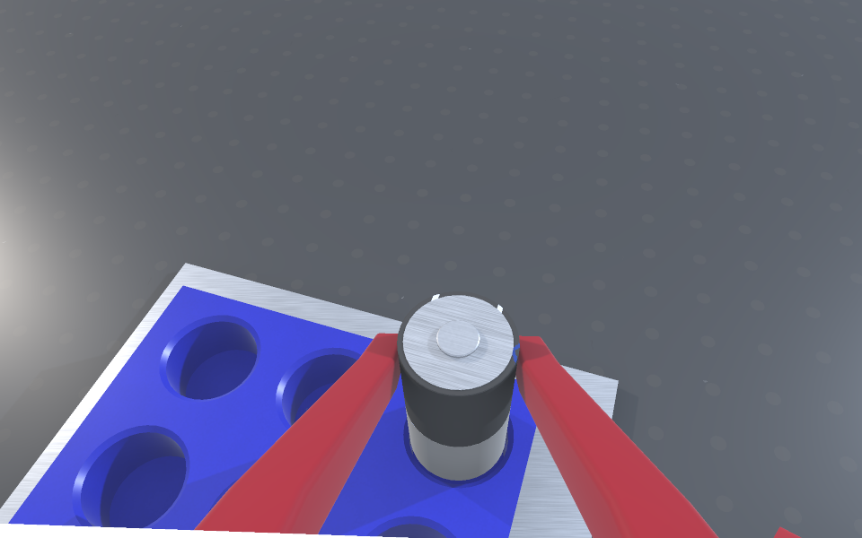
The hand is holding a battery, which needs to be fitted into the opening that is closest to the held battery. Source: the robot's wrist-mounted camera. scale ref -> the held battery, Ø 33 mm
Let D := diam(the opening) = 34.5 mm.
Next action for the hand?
It's lined up and straight, so slide it straight in.
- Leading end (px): (457, 433)
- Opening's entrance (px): (458, 432)
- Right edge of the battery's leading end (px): (505, 434)
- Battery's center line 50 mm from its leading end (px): (458, 360)
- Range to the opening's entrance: 22.1 cm
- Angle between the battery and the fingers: 50°
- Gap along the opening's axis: 0.2 mm
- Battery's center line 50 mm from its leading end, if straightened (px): (458, 360)
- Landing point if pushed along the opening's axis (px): (457, 433)
